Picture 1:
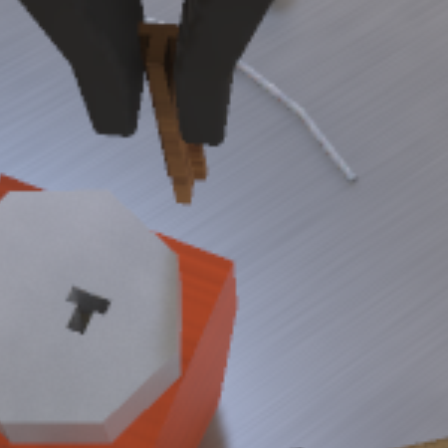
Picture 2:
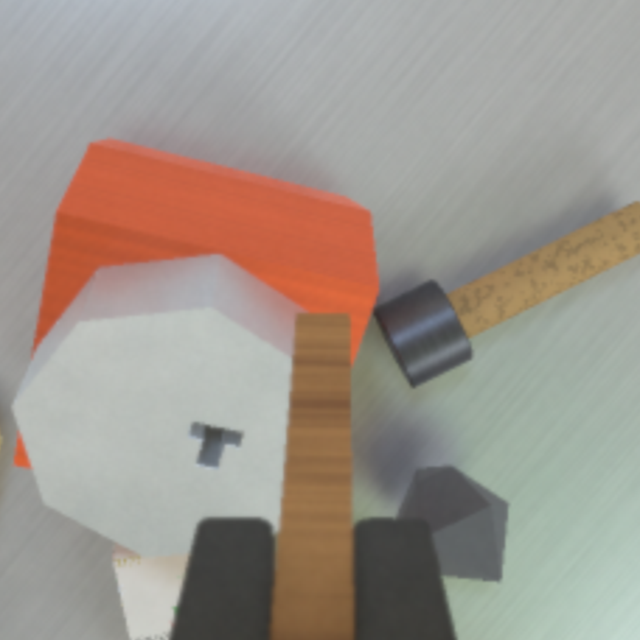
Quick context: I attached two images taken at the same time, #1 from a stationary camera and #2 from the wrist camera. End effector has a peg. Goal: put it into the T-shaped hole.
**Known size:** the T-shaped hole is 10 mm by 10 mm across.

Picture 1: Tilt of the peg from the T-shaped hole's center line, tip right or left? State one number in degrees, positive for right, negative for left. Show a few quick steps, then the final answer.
Tip at [186, 186]
50 mm back along its center line: [168, 97]
If it were straight, that would be at [174, 99]
The difference has a component of 5.4 px left
At about 4.66 px/mm, that's 5.4 / 4.66 = 1.2 mm
Its rear end leans asin(1.2 / 50) = 1° that way, so its tip points right
Answer: 1
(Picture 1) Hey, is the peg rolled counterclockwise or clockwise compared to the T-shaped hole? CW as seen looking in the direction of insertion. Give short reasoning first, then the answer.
Across its tip, its midline runs from [167, 184] to [205, 188]
Matched to the T-shaped hole, that would run from [168, 180] to [203, 192]
So it's rolled about 15° counterclockwise
Answer: counterclockwise
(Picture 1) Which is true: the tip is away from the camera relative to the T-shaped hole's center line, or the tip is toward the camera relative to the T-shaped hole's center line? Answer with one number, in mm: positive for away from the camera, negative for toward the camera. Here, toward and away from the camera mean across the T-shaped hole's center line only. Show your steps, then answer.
Picture 1: tip at [186, 186], T-shaped hole at [83, 312]
Picture 2: tip at [322, 335], T-shaped hole at [212, 447]
Let g be the gap along the axis, d the offset away from picture 1's camera, and s the offset to the right in picture 1
s ≈ 30.1 mm
In picture 1 it looks 21.3 mm out along the axis: 0.33 g + 0.94 d - 0.09 s = 21.3
In picture 2 it looks -20.8 mm out along the axis: 0.63 g - 0.68 d - 0.36 s = -20.8
Solving: g = 8.5 mm, d = 22.5 mm
Answer: 22.5
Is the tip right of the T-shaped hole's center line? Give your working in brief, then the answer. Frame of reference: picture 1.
Tip at [186, 186], T-shaped hole at [83, 312]
Gap along the axis ≈ 8.6 mm
Pushed straight in, it lands at [187, 199]
Its miss has a component of 125.9 px right
Scale that way ≈ 4.18 px/mm
Offset = 125.9 / 4.18 = 30.1 mm
Answer: yes
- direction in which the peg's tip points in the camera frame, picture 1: [0.11, 0.38, 0.92]
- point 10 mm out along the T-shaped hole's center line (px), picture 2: [207, 482]
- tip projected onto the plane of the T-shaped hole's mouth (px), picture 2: [322, 309]
